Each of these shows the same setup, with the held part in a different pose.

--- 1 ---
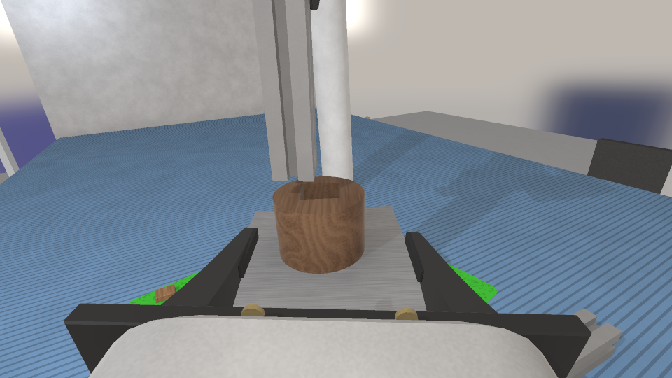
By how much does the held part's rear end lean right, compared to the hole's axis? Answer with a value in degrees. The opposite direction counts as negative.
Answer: +1.0

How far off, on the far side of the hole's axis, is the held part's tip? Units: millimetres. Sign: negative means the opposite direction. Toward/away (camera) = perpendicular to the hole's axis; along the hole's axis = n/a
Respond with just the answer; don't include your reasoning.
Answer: +3

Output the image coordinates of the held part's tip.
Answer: [296, 173]

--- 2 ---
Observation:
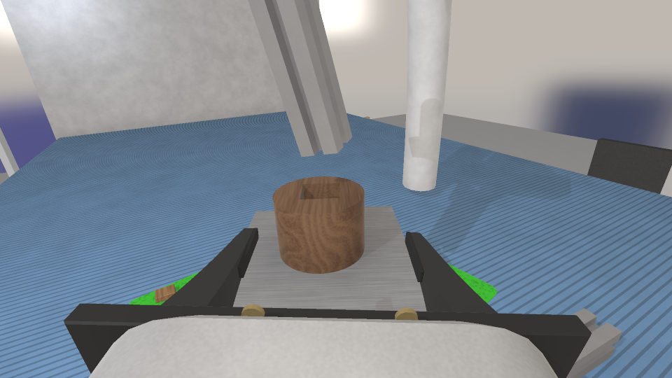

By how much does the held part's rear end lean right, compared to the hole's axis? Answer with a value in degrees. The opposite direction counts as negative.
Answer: -13.3

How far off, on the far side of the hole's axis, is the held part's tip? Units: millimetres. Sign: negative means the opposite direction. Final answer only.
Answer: +3

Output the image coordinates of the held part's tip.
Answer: [327, 146]

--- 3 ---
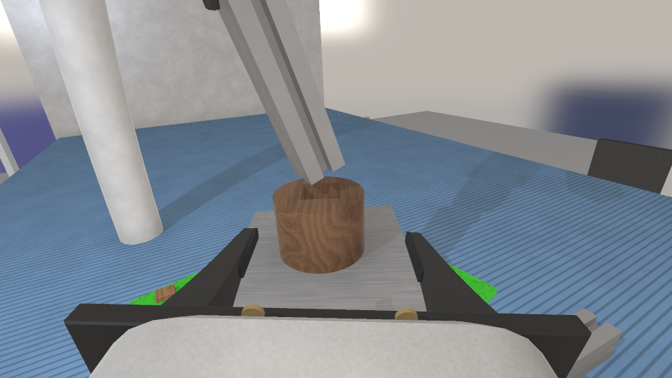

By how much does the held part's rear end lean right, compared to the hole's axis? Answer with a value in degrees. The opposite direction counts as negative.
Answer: -17.1

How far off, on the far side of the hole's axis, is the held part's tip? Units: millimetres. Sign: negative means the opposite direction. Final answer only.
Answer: 0

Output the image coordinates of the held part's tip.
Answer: [319, 168]

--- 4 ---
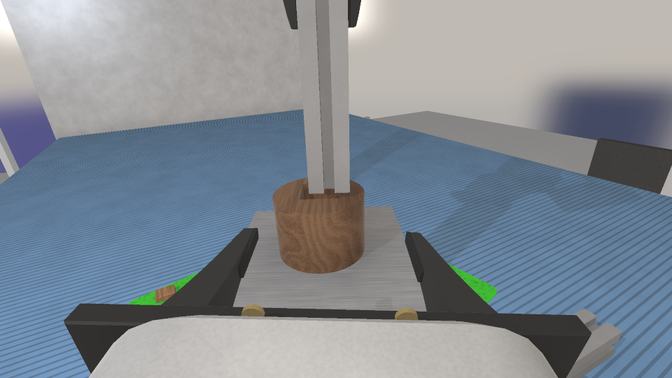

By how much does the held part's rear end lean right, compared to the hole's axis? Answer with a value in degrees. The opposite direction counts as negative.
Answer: +0.5

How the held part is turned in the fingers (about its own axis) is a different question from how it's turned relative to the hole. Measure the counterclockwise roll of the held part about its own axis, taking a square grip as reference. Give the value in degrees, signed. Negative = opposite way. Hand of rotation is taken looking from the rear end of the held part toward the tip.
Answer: -9.9

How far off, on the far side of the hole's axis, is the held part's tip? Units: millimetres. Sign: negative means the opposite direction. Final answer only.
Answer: -1

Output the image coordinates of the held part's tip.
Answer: [329, 185]

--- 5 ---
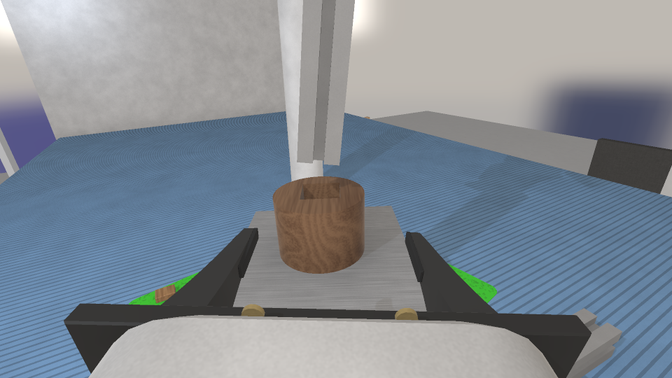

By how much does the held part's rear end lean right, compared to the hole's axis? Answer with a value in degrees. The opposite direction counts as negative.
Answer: +7.0

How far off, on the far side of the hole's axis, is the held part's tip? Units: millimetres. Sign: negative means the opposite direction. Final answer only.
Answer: 0

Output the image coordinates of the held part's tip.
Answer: [318, 157]

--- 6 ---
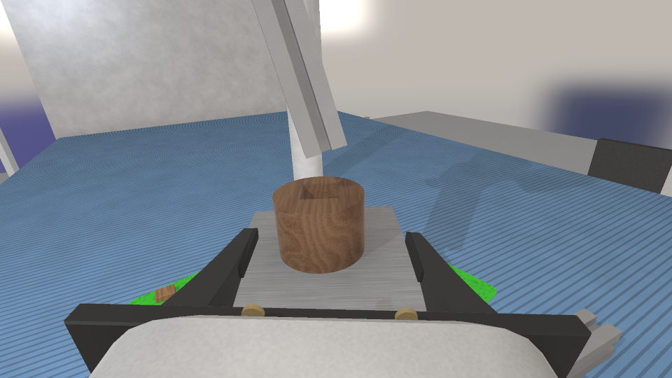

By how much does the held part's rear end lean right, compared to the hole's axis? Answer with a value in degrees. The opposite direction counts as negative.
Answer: -14.9

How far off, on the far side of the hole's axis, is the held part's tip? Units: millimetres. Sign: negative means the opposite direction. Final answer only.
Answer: -2

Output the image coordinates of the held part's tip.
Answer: [324, 149]

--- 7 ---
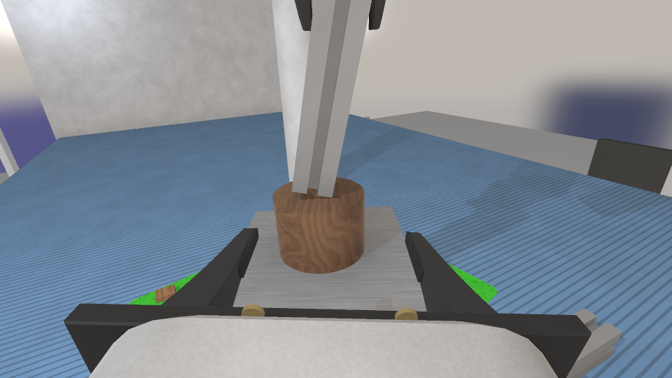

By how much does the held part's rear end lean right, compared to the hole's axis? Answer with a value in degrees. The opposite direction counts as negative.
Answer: +11.3

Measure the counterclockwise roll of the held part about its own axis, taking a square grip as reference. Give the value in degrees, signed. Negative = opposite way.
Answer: -19.3

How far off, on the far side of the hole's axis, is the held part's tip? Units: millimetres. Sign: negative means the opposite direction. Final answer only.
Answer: +1

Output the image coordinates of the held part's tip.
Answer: [313, 184]

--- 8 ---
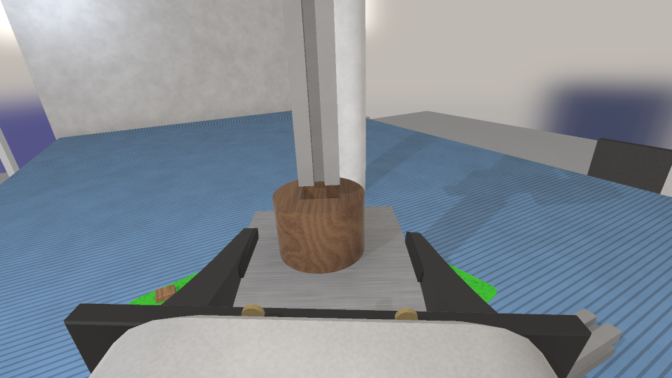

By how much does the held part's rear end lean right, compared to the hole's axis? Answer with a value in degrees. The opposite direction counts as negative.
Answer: 0.0

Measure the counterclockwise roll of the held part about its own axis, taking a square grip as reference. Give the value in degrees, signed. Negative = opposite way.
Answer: 0.0

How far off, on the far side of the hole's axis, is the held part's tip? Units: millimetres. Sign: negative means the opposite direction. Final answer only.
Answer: 0

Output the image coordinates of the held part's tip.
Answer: [319, 178]
